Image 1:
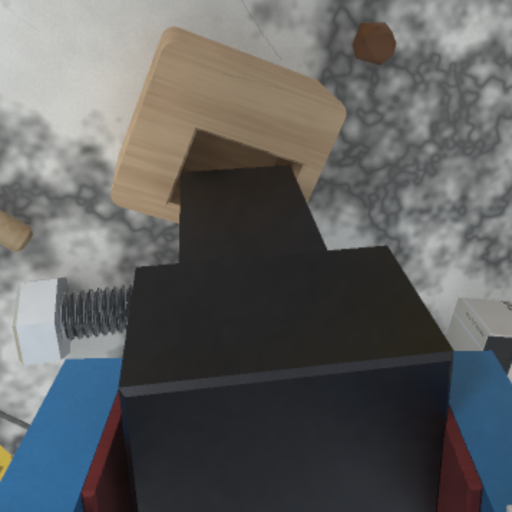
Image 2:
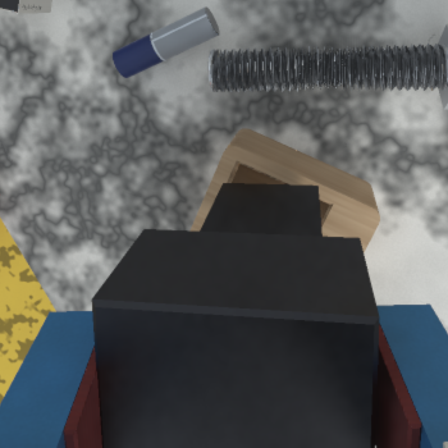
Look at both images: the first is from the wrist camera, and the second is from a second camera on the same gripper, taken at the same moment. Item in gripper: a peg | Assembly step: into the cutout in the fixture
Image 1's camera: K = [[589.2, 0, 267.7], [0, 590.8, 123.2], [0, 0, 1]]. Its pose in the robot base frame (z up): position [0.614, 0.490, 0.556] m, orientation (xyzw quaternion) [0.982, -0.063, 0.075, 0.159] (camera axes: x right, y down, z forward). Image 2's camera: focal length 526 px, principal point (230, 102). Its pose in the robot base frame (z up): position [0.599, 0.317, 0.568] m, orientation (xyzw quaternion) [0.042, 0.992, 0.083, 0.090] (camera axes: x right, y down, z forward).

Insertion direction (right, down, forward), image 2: [0.17, -0.17, 0.97]
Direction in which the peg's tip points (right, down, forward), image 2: [0.14, -0.16, 0.98]
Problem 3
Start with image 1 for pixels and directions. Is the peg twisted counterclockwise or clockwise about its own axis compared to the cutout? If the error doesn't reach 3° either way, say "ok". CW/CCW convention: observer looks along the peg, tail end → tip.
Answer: Counterclockwise
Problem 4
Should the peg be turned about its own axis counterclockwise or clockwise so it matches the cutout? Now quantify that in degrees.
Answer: Clockwise, 24°
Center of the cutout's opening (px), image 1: (237, 184)
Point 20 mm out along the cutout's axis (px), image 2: (264, 233)
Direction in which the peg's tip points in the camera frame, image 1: [-0.13, -0.31, 0.94]
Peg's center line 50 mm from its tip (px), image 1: (251, 279)
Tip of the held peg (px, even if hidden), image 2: (270, 213)
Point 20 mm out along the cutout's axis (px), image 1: (244, 208)
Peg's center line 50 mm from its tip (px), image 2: (260, 271)
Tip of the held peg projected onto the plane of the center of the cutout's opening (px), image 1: (234, 192)
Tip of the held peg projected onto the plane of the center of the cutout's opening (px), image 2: (272, 207)
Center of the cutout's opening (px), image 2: (269, 214)
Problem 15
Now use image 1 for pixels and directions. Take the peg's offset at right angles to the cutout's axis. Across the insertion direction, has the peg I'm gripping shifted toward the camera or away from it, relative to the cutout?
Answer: It has shifted away from the camera.
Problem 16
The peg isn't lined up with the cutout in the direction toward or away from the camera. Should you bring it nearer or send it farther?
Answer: Nearer
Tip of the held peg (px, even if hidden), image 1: (236, 200)
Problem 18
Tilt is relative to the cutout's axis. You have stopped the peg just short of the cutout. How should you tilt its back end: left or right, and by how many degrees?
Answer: Right, 2°
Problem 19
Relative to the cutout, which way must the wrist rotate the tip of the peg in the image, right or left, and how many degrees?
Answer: Left, 2 degrees
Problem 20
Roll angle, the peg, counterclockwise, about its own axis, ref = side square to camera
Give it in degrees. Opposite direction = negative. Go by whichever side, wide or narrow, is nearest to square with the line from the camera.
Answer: -8
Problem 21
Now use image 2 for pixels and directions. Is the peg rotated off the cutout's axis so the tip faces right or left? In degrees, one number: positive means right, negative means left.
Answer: -2
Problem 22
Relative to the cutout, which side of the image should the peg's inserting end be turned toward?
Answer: Right
